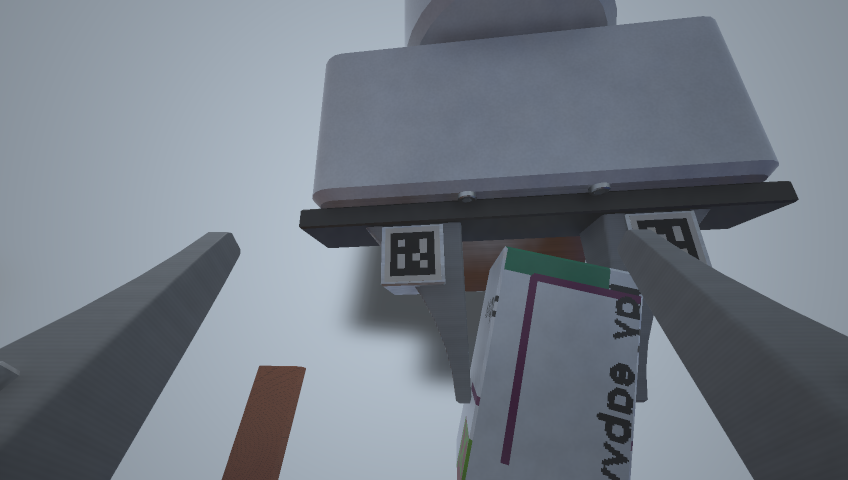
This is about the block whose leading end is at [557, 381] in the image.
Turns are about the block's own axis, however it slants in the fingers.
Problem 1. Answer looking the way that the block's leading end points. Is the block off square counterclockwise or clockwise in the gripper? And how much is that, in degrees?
counterclockwise, 15.4°
